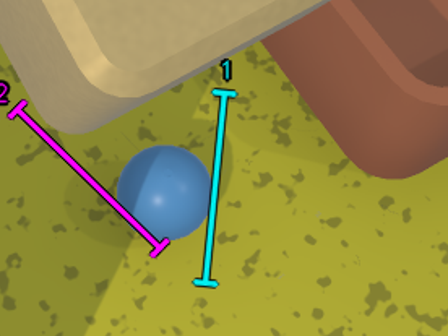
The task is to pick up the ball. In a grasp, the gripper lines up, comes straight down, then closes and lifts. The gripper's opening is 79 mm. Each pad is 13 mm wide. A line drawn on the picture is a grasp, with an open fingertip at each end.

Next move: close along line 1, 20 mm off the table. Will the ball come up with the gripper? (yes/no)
no
